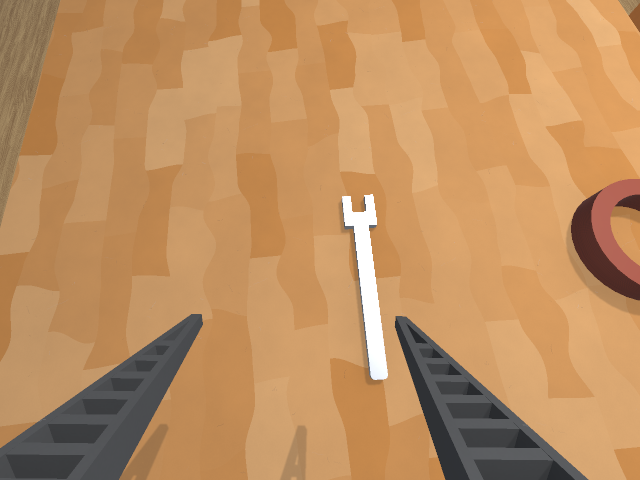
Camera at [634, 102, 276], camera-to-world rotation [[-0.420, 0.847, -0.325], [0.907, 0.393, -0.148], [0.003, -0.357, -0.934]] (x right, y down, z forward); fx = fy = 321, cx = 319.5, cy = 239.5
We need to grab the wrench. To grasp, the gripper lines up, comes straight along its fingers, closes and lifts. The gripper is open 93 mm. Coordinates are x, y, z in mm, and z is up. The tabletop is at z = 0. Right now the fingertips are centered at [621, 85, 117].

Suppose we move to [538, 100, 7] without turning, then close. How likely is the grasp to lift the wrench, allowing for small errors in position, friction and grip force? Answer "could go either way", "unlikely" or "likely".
likely

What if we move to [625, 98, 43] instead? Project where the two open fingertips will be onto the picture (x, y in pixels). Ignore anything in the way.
[252, 347] and [387, 348]

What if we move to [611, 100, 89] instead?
[250, 320] and [414, 322]
